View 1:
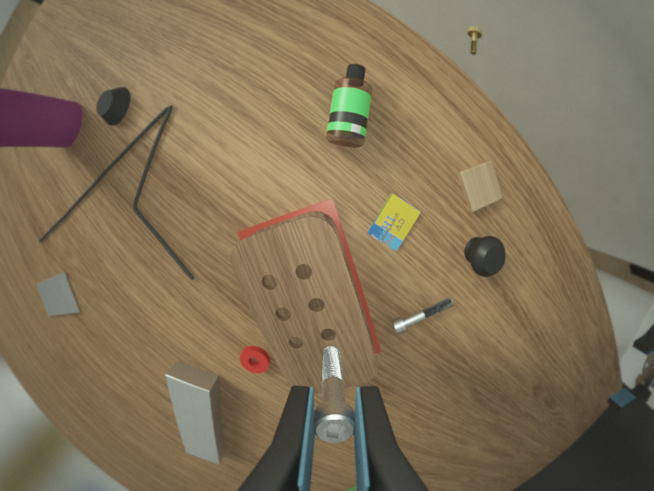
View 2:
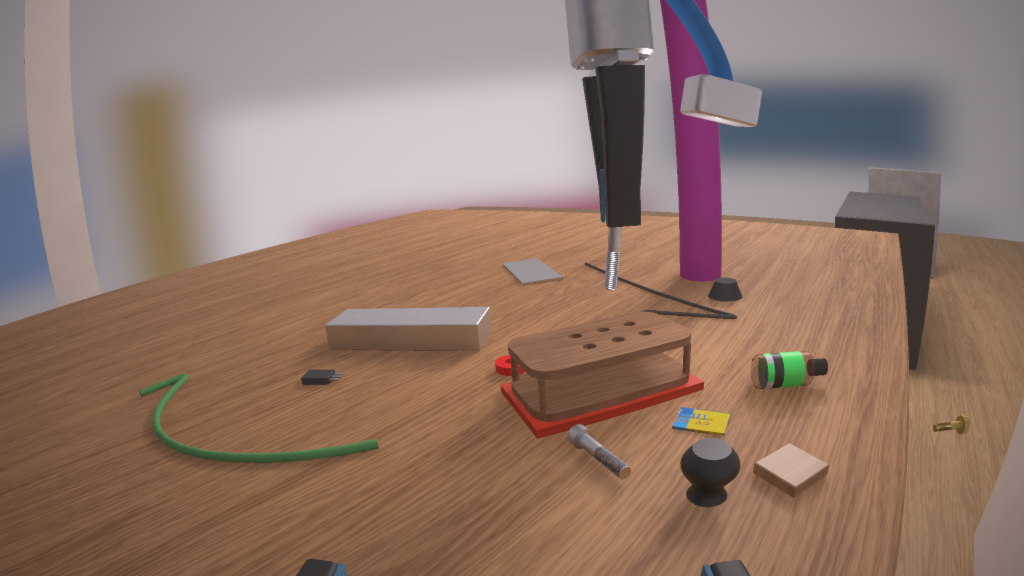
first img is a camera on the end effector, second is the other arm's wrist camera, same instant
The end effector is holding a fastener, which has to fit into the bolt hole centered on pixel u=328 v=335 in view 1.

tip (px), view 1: (331,353)
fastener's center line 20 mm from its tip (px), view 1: (332,378)
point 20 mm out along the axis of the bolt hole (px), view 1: (327,355)
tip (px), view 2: (610,288)
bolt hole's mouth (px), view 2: (589,345)
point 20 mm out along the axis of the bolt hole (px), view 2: (588,315)
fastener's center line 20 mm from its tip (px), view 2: (613,256)
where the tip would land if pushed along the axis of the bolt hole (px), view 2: (611,345)
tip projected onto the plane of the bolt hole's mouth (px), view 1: (332,314)

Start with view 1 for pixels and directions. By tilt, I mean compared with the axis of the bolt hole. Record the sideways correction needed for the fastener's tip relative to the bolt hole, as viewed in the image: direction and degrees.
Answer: Right, 2°

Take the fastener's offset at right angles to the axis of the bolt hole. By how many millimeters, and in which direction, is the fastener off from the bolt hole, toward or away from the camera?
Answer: 14.0 mm toward the camera

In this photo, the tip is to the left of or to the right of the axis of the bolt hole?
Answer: right

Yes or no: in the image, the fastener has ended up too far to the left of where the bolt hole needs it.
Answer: No

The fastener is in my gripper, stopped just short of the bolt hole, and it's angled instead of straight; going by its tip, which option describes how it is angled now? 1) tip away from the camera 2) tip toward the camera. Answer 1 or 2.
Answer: 1
